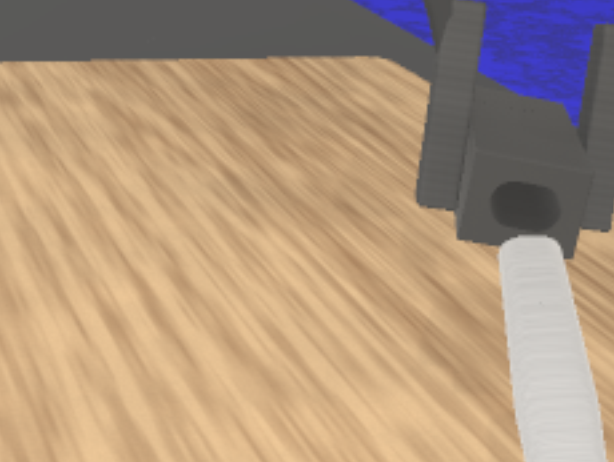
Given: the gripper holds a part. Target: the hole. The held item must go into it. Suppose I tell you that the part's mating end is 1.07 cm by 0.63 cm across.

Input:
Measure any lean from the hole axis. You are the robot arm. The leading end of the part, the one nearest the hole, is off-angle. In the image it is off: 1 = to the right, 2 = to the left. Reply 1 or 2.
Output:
1

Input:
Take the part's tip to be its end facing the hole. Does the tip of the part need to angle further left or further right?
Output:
Further left

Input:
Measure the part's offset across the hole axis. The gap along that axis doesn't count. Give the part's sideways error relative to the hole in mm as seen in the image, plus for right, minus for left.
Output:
-1.3 mm

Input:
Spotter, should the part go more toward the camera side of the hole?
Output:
Yes

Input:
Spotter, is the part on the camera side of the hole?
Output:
No

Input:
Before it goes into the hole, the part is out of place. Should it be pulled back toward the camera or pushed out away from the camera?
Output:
Pulled back

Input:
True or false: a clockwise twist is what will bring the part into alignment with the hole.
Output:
True
